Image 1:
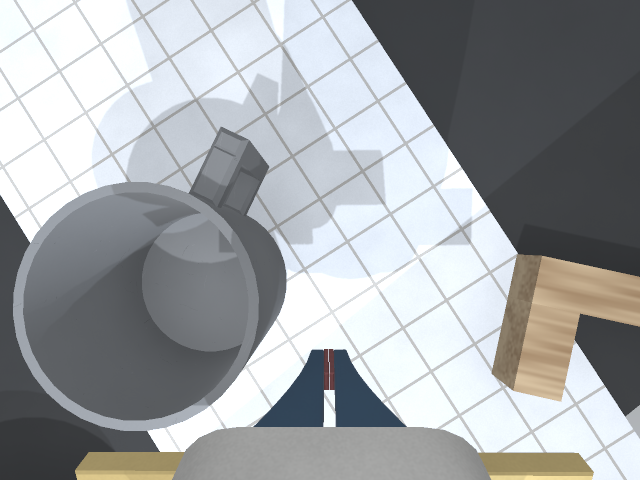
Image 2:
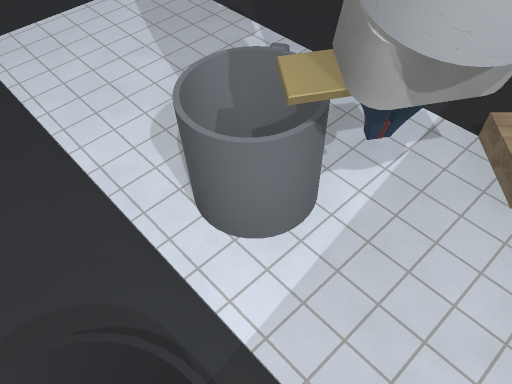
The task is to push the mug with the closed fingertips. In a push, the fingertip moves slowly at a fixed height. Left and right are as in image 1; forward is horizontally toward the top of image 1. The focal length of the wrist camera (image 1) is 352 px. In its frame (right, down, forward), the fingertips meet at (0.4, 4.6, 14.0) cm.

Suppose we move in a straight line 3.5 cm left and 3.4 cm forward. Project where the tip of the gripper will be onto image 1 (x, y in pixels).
(241, 271)

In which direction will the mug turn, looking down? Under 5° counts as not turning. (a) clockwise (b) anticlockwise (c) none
b

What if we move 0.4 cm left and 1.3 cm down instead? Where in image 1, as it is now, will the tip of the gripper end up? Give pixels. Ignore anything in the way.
(320, 346)

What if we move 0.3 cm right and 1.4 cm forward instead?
(337, 321)

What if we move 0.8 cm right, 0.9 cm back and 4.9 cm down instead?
(343, 344)

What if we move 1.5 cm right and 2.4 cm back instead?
(366, 418)

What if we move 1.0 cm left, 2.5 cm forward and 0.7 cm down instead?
(304, 290)

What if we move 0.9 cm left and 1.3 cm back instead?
(307, 388)
